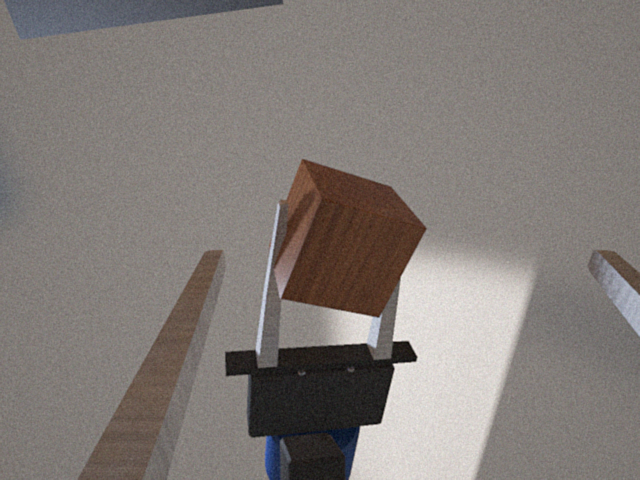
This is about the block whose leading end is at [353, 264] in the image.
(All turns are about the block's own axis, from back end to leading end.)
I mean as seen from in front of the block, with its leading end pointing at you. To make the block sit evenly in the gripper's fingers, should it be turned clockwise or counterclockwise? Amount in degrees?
Counterclockwise, 15.6°
